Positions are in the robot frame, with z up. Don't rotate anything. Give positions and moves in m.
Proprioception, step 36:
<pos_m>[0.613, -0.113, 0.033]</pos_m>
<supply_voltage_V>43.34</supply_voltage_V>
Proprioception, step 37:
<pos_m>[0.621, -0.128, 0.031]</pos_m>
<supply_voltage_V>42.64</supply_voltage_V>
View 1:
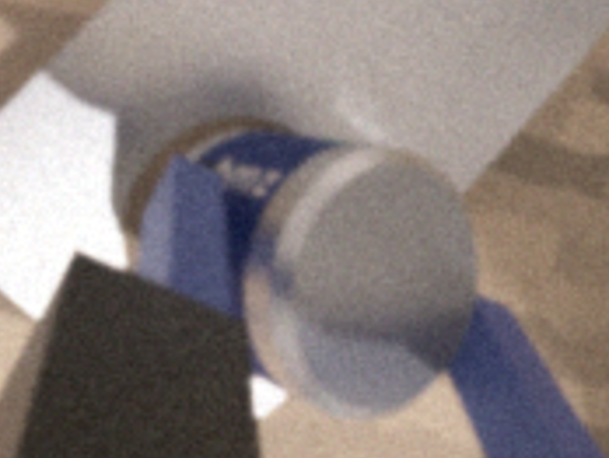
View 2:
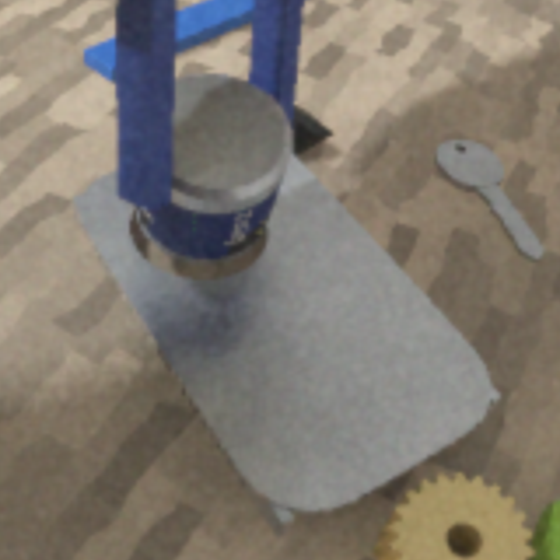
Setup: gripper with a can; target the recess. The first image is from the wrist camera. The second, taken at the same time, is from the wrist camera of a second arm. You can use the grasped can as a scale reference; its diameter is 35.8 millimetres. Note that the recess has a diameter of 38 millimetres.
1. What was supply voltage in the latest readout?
42.64 V
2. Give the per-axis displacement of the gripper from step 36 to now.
[0.008, -0.015, -0.002]
